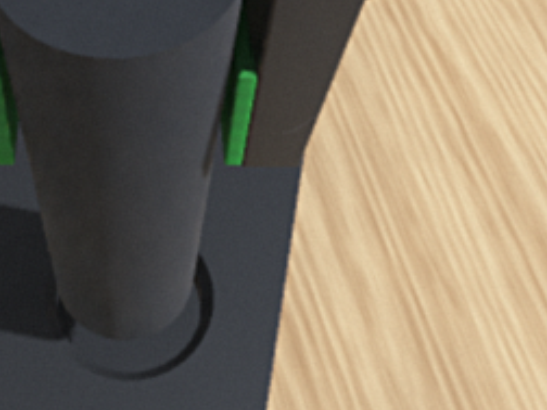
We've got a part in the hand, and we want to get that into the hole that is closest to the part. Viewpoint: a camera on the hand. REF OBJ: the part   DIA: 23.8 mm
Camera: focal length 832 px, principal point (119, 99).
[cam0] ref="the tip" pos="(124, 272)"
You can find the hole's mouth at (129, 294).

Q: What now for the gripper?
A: It's lined up and straight, so push it straight in.

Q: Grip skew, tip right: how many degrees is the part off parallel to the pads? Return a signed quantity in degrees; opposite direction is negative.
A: 1
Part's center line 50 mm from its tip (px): (120, 128)
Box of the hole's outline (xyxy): [55, 226, 202, 368]
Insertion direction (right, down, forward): [0.00, 0.54, 0.84]
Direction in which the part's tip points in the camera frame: [0.01, 0.53, 0.85]
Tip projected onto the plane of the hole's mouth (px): (124, 290)
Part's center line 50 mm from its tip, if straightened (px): (126, 124)
